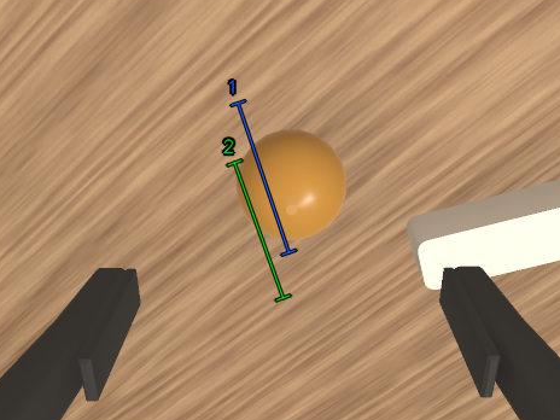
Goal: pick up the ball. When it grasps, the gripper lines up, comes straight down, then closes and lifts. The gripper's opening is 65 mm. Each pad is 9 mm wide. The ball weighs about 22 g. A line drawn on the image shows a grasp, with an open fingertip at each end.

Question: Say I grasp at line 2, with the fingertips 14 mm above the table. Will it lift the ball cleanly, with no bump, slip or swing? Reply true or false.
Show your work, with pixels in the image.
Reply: Open fingertips: [234, 162] and [283, 297]
Way in: a finger hits the ball at [242, 174].
Answer: false
